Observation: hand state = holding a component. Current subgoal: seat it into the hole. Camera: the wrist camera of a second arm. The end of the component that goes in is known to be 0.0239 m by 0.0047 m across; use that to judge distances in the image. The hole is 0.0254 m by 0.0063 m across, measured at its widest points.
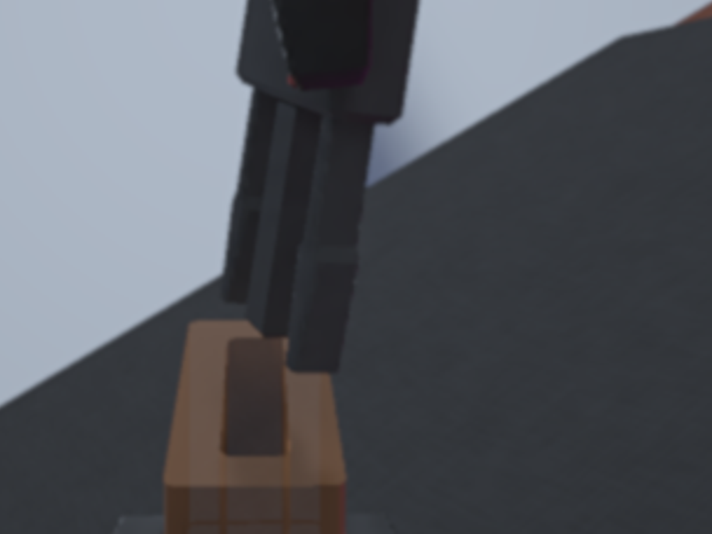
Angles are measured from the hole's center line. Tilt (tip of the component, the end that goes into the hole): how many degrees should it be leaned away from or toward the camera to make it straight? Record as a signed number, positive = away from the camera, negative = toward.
4.8°
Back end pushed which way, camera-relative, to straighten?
Toward the camera.
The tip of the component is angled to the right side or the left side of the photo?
It is angled to the left side.
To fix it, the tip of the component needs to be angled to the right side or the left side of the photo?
It needs to be angled to the right side.
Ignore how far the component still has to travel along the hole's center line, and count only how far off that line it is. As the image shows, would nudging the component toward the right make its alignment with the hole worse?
Yes
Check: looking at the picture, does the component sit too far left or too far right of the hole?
Too far right
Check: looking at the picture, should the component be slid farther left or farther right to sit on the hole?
Farther left
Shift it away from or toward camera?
Toward
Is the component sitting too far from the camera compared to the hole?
Yes
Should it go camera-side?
Yes.
